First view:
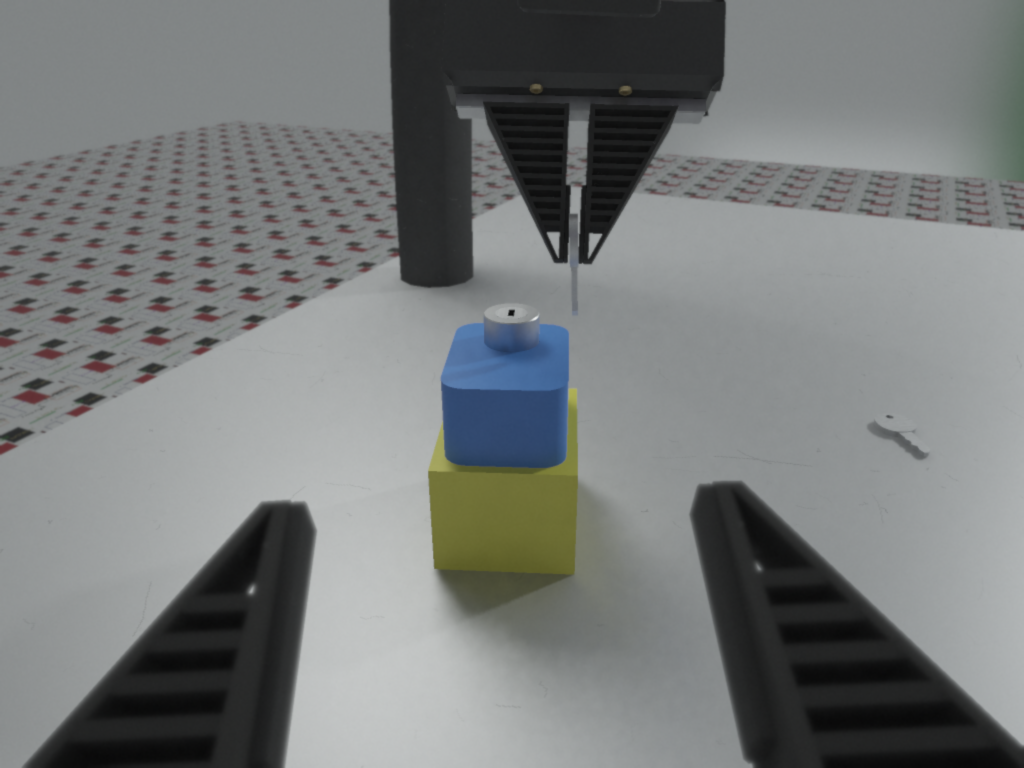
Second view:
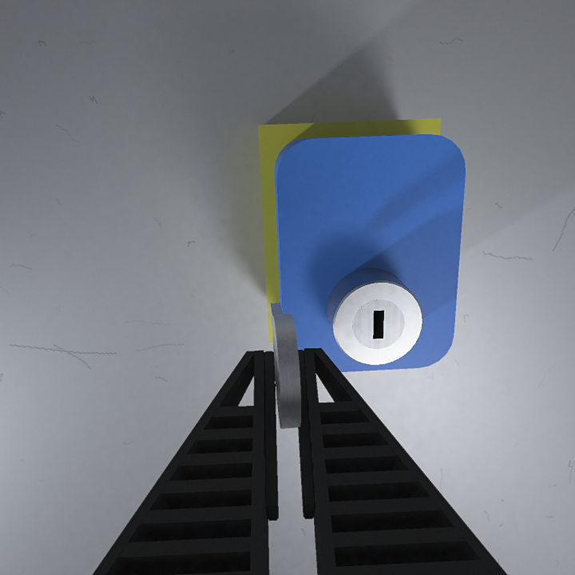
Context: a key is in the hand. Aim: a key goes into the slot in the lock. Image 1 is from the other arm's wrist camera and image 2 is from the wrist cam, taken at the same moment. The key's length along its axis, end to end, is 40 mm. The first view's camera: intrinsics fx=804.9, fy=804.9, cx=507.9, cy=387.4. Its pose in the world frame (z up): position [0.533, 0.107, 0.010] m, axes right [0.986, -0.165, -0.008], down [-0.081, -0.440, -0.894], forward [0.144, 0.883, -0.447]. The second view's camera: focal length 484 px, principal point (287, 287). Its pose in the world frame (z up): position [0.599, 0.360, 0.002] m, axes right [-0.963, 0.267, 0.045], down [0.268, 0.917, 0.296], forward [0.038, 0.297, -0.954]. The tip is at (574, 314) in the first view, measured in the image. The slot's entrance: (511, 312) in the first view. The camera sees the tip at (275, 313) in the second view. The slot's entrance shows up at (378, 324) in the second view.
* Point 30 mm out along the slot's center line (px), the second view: (413, 382)
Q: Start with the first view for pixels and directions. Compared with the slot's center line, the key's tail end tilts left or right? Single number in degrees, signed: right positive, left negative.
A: -2
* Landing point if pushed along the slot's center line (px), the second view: (275, 310)
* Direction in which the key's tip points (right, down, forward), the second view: [-0.09, -0.29, 0.95]
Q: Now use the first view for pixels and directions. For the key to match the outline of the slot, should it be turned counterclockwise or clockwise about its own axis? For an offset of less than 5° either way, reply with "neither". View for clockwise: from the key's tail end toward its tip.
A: neither
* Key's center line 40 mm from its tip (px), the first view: (573, 215)
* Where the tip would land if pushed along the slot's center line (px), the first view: (574, 318)
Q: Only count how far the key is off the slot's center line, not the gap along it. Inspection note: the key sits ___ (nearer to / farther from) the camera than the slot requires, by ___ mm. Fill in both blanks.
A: Nearer to, 5.8 mm
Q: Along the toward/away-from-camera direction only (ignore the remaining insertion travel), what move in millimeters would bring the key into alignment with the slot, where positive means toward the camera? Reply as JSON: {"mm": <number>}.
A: {"mm": -5.8}
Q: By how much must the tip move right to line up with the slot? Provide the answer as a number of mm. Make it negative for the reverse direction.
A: -25.7
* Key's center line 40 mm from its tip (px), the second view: (290, 396)
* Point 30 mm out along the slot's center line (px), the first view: (510, 241)
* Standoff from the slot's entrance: 1.8 mm
